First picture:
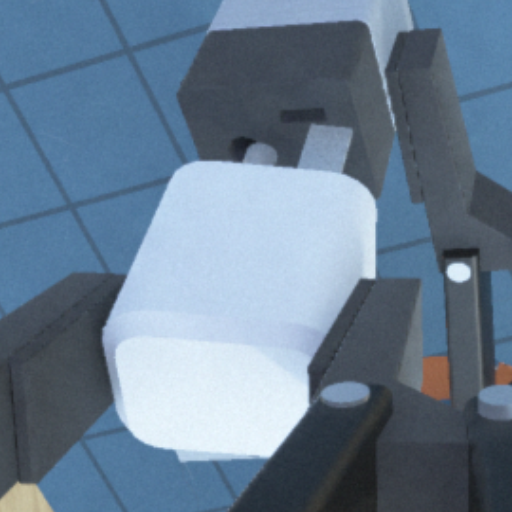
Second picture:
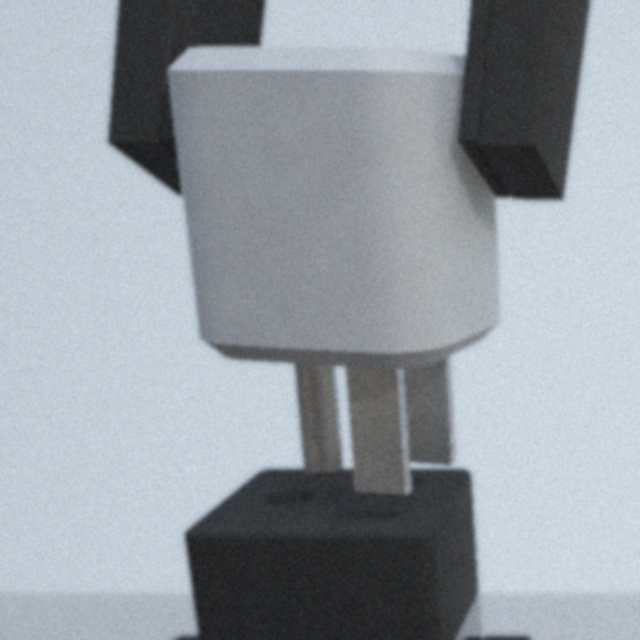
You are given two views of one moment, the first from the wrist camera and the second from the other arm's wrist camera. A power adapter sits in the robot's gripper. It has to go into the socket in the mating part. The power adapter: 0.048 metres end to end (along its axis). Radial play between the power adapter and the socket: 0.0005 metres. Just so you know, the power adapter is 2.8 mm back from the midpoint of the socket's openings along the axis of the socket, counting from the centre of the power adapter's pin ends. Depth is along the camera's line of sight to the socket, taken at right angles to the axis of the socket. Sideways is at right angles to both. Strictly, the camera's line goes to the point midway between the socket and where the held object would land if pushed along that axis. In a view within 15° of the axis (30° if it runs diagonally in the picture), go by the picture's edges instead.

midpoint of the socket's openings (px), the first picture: (281, 148)
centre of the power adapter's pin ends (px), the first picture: (300, 156)
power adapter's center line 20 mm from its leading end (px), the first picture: (272, 244)
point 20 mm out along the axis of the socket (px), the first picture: (250, 234)
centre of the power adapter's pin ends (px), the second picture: (368, 475)
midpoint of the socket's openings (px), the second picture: (338, 497)
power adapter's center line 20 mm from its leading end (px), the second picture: (355, 310)
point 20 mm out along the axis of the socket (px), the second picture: (322, 334)
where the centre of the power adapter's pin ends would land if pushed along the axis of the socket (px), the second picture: (370, 496)
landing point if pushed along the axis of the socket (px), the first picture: (303, 145)
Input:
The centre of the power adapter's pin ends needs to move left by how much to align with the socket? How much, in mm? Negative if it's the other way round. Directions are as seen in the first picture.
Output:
+3.2
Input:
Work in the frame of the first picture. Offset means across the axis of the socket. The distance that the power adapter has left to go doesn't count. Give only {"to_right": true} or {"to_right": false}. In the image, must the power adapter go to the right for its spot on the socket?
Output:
{"to_right": false}
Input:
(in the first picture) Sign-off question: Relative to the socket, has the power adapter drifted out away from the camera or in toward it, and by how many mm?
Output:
In toward the camera, 2.1 mm
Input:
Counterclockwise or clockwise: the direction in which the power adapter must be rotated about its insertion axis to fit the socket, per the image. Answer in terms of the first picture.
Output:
counterclockwise
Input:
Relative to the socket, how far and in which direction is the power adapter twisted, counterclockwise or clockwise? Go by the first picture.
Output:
It's twisted 12.1° clockwise.
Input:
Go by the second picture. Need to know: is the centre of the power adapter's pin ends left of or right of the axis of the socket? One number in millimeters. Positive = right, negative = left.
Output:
+3.7
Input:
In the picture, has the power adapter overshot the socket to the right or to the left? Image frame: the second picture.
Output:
It has overshot to the right.
